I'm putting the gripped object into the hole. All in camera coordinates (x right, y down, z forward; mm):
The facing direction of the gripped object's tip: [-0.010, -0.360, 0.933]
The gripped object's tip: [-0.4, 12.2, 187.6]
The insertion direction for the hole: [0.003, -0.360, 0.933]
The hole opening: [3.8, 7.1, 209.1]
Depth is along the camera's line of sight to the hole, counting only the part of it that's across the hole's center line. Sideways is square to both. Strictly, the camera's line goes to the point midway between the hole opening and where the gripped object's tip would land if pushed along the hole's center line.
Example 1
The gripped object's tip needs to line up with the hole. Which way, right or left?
Right

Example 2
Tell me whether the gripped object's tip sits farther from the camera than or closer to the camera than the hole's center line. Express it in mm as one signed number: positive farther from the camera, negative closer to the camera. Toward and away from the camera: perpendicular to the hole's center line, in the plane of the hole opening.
-3.1

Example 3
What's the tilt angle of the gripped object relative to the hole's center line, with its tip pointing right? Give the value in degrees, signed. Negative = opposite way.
-1

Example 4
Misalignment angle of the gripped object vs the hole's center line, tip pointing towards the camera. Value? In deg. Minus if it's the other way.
0
